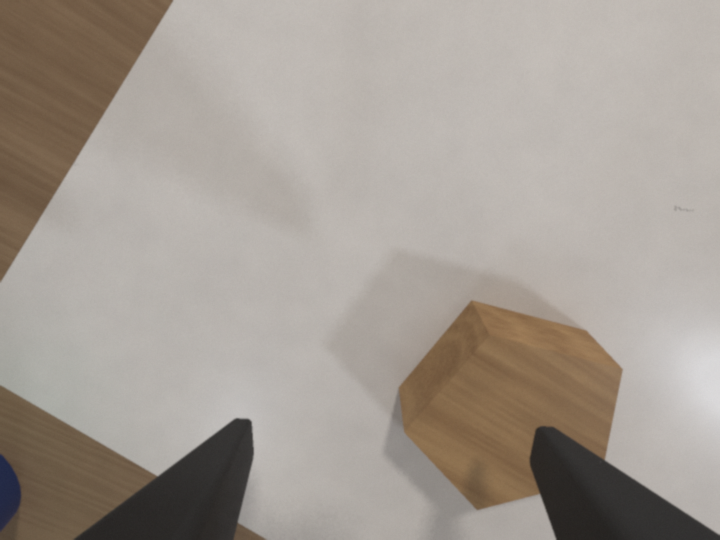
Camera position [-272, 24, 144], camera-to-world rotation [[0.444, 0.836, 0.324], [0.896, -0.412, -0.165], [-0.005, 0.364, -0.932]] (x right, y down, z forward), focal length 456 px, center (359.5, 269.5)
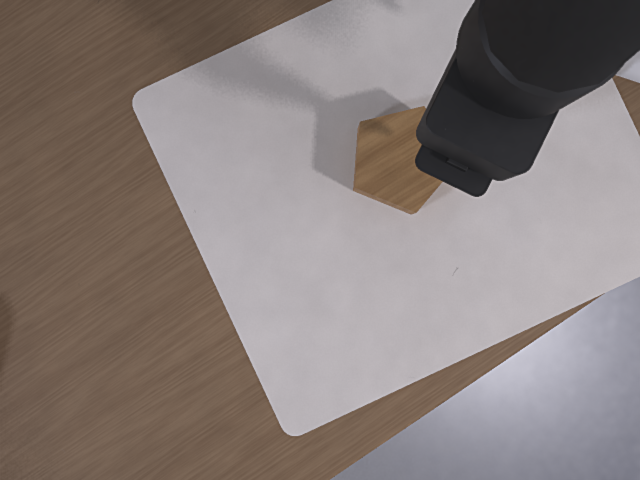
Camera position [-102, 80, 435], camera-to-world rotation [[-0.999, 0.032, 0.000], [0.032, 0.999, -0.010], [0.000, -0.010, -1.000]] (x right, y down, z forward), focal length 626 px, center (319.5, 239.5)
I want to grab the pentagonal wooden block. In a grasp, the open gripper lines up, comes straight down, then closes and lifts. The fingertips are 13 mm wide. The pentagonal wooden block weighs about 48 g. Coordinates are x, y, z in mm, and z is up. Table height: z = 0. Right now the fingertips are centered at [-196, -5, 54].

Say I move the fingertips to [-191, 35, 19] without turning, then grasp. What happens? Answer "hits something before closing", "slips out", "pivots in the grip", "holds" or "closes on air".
slips out

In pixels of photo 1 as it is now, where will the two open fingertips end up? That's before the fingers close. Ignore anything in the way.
[398, 323] and [622, 329]

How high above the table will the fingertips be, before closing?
19 mm

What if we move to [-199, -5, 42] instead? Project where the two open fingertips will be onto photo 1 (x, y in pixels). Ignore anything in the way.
[258, 399] and [514, 406]

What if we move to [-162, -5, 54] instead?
[318, 528] and [572, 534]

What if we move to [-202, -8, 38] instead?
[246, 385] and [495, 391]
